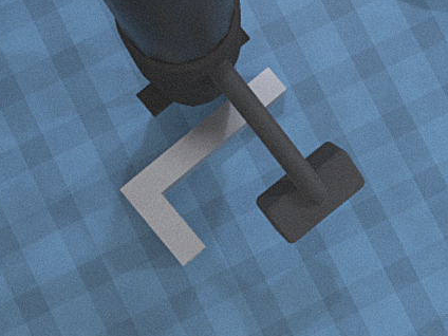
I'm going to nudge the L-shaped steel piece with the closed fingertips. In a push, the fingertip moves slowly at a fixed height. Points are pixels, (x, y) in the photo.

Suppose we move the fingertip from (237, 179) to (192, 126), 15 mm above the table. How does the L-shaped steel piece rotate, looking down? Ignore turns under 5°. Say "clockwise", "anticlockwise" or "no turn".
anticlockwise
